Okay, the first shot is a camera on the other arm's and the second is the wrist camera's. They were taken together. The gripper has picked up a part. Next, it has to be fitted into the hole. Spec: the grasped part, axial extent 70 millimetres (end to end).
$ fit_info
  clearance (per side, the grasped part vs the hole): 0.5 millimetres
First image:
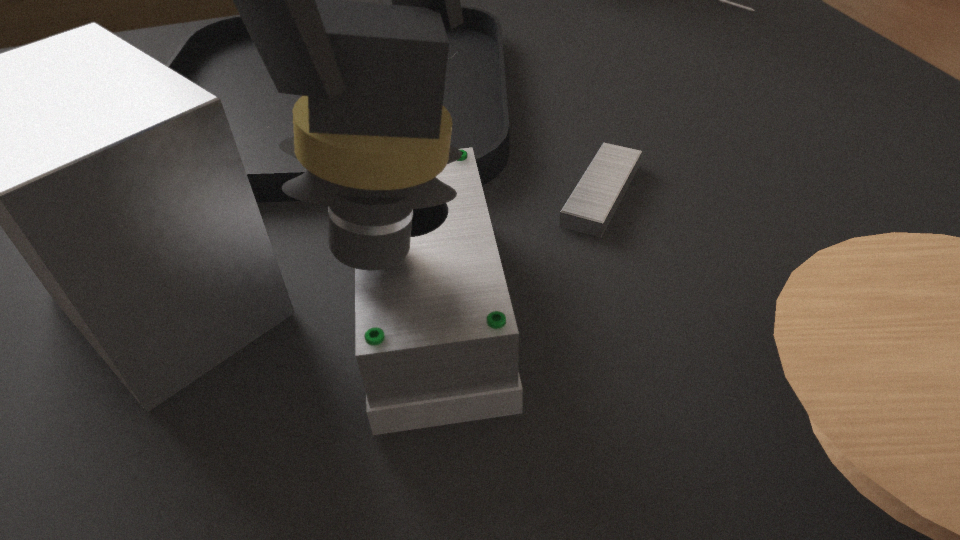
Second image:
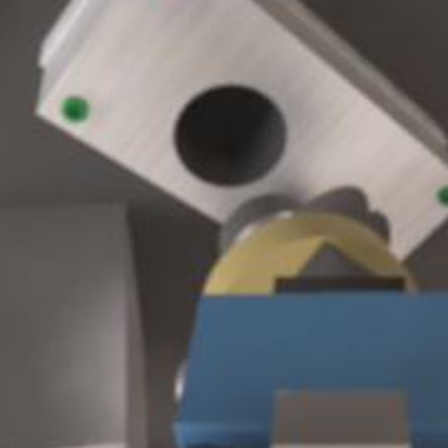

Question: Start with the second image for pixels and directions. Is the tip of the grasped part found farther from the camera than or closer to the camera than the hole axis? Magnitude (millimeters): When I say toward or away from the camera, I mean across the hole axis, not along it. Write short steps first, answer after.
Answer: The second image: tip at (269, 239), hole at (231, 138)
The first image: tip at (369, 246), hole at (410, 212)
Let g be the gap along the axis, d the offset away from the second image's camera, and s the offset to the right in the second image
s ≈ 3.1 mm
In the second image it looks 25.4 mm out along the axis: 0.48 g + 0.88 d - 0.02 s = 25.4
In the first image it looks -8.8 mm out along the axis: 0.79 g - 0.47 d - 0.4 s = -8.8
Solving: g = 5.8 mm, d = 25.8 mm
Final answer: farther, 25.8 mm
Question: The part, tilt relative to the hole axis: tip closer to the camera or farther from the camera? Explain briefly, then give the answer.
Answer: If it were straight, the part would be seen about 37° from end-on
It's seen about 28° from end-on
Its rear end leans 37 - 28 = 9° closer to the camera, so its tip points farther from the camera
Final answer: farther
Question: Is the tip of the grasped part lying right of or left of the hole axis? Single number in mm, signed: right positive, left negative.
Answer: +3.1
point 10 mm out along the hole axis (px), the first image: (407, 189)
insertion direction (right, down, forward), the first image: [0.04, 0.72, 0.69]
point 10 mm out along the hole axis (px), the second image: (236, 160)
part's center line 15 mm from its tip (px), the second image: (283, 266)
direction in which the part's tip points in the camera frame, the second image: [-0.29, -0.50, 0.82]
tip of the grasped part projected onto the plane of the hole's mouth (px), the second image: (265, 225)
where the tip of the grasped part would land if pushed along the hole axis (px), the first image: (372, 260)
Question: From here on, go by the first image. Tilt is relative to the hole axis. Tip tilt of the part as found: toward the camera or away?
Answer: As found, the tip is tilted 3° toward the camera.
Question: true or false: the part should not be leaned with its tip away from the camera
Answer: false
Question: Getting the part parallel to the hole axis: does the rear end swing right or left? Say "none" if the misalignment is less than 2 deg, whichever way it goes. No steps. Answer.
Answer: left
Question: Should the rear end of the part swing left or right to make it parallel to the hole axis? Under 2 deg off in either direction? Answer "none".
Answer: left
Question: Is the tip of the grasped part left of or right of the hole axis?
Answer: left
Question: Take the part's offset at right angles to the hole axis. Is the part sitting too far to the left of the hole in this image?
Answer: Yes
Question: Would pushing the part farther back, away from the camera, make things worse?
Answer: No
